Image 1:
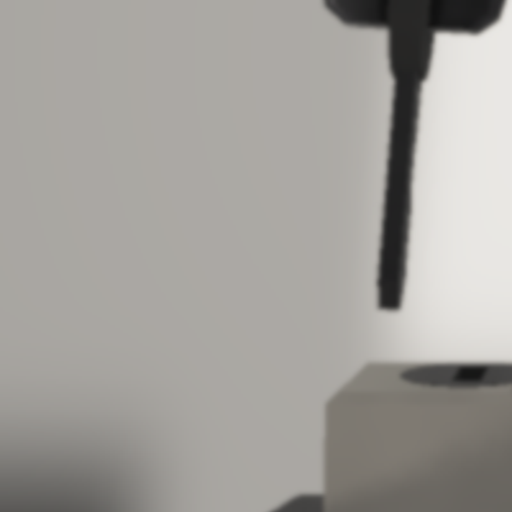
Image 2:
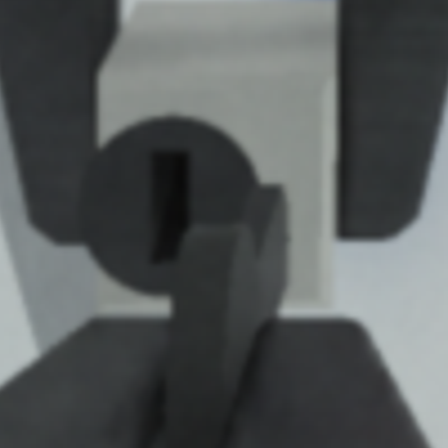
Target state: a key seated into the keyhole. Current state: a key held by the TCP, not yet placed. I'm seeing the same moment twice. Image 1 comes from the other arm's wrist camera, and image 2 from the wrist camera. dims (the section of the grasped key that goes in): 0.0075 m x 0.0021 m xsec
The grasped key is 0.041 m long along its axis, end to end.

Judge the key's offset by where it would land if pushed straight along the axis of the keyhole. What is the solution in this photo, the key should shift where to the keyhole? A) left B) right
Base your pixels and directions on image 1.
B

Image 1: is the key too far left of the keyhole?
yes

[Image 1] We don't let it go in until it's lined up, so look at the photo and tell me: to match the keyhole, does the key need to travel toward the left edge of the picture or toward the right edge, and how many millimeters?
Toward the right edge, 7.8 mm

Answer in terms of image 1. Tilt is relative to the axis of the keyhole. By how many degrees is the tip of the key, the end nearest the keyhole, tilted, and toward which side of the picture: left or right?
4.1° to the left
